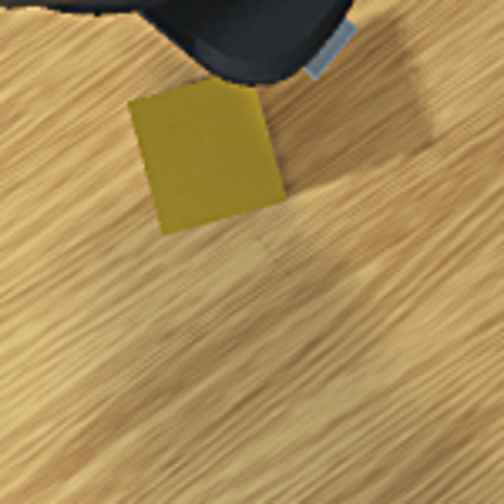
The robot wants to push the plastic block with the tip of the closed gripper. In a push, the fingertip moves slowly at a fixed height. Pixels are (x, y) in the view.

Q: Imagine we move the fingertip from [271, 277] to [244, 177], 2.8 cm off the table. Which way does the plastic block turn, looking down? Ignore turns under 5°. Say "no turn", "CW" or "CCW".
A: CCW
